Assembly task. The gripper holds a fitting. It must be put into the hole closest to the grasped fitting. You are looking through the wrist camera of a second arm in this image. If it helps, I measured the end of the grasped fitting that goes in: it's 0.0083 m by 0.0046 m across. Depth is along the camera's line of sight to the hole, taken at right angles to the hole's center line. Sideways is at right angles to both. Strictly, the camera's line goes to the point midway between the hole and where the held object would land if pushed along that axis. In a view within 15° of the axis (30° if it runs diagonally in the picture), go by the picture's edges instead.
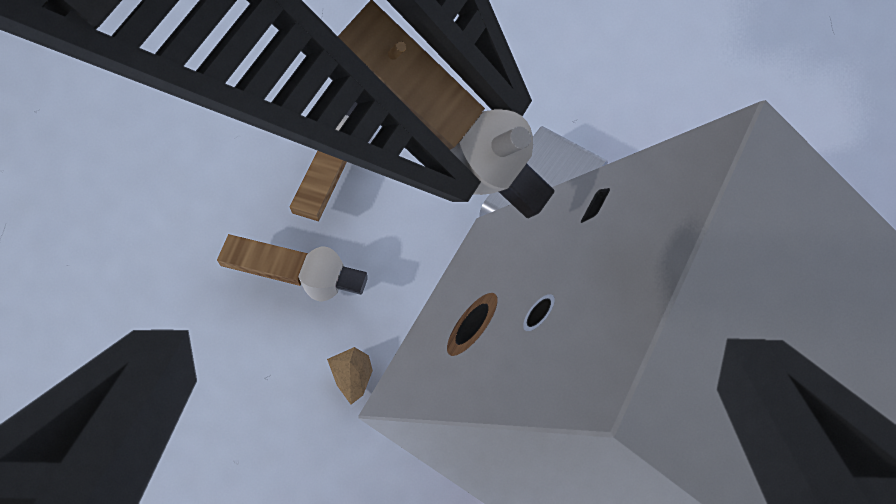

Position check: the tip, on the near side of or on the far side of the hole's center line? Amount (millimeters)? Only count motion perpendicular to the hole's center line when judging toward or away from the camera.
Far side, 0.5 mm
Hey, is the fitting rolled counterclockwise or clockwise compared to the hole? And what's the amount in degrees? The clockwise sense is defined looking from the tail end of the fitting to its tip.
Clockwise, 6°
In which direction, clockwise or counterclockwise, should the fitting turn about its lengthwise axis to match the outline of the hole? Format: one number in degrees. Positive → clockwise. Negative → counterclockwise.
-6
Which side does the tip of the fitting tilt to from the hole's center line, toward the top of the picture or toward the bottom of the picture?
Down
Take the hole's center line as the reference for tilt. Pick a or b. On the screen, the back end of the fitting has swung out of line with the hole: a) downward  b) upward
b
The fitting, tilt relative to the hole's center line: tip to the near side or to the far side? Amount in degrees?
Near side, 2°
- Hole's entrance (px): x=596, y=204
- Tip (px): x=542, y=203
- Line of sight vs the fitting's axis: 73°
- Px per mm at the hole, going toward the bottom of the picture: 4.7
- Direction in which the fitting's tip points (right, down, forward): [0.73, 0.64, 0.25]
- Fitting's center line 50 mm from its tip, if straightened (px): x=357, y=47
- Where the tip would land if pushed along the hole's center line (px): x=572, y=229
